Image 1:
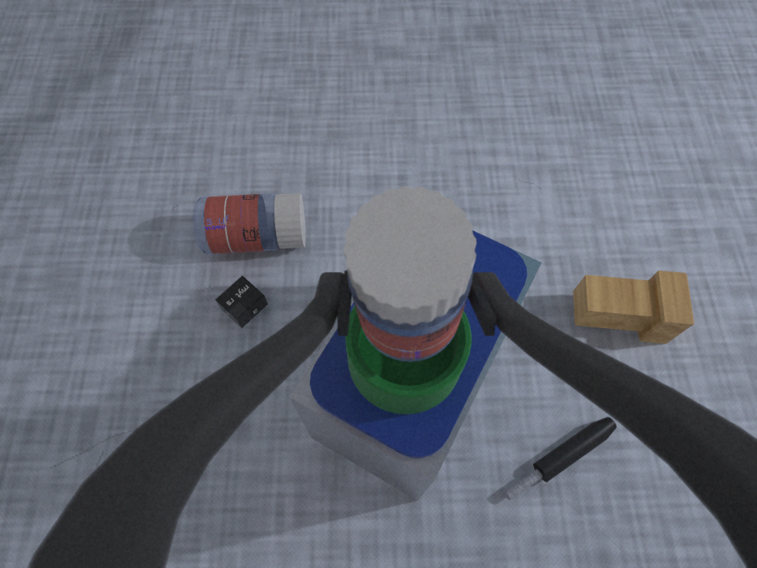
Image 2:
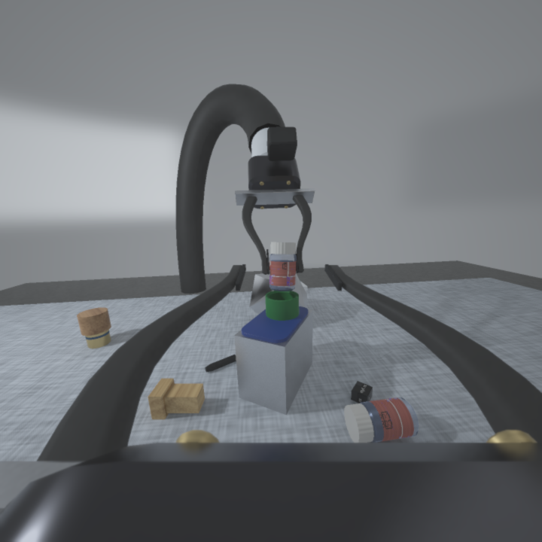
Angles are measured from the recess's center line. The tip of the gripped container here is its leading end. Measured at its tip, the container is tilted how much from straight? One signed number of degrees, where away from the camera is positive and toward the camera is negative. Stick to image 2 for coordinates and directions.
-7°
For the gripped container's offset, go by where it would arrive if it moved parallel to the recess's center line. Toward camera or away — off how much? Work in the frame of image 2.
3 mm toward the camera.
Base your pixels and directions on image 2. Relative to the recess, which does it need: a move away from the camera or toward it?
away
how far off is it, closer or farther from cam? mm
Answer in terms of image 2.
closer, 3 mm
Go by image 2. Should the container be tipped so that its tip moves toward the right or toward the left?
Its tip should move toward the right.
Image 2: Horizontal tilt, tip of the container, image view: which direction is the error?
Left
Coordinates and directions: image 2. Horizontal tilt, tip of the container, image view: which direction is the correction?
Right
